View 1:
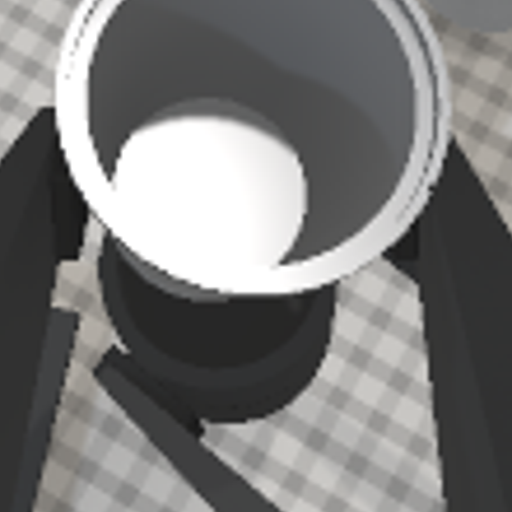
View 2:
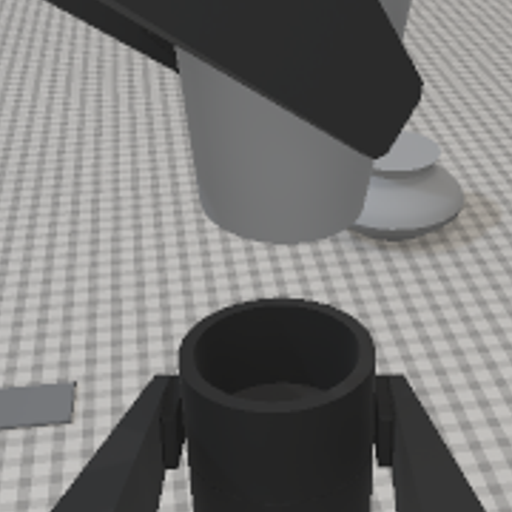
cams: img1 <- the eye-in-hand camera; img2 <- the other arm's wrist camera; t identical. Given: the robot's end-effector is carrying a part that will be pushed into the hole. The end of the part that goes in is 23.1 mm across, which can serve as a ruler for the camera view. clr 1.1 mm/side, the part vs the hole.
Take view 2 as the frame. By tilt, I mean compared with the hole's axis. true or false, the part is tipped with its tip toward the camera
false
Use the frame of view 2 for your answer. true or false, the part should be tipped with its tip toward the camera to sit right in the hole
true
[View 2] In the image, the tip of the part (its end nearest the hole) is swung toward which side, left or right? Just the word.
left
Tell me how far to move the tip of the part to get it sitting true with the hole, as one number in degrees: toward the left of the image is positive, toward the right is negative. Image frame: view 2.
-3°
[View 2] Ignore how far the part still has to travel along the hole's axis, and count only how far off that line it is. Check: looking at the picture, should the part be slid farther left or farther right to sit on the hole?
Farther left
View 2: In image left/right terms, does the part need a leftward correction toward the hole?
Yes
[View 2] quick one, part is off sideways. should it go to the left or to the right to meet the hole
to the left
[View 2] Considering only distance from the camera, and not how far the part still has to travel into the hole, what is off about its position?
It is too far from the camera
